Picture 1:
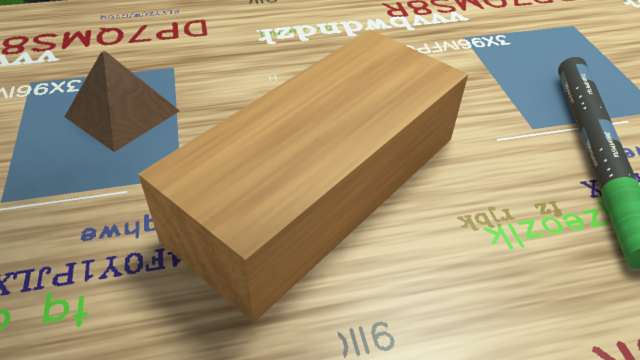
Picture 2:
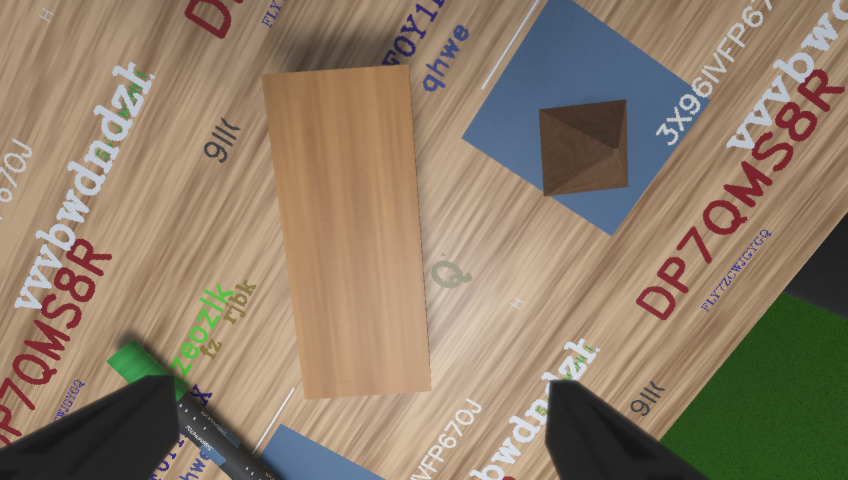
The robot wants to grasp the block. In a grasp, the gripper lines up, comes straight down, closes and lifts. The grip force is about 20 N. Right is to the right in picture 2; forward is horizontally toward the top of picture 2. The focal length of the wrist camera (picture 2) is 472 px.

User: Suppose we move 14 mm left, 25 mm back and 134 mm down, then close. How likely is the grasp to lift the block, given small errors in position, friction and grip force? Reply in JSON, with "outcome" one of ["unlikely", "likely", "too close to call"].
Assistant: {"outcome": "likely"}
